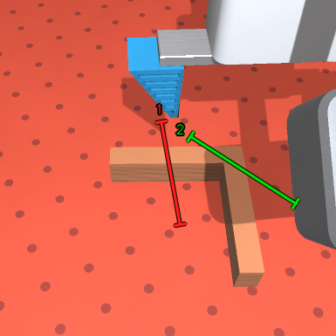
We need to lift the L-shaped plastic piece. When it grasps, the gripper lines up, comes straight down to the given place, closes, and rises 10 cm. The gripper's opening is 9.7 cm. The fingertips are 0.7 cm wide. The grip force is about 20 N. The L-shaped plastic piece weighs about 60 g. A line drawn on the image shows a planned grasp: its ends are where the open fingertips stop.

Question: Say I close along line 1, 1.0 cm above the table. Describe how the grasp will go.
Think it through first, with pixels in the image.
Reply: Open fingertips: (161, 121) and (180, 224)
Way in: clear.
The fingers overlap it by 1.4 cm from their tips.
Width at the pads: 1.5 cm
Once gripped, the pads press on it head-on.
Weight: about 60 g
Center of mass: (203, 189), 3.4 cm horizontally from the middle of where it's gripped
The pads can hold that.
Answer: It's held firmly, and lifts cleanly.
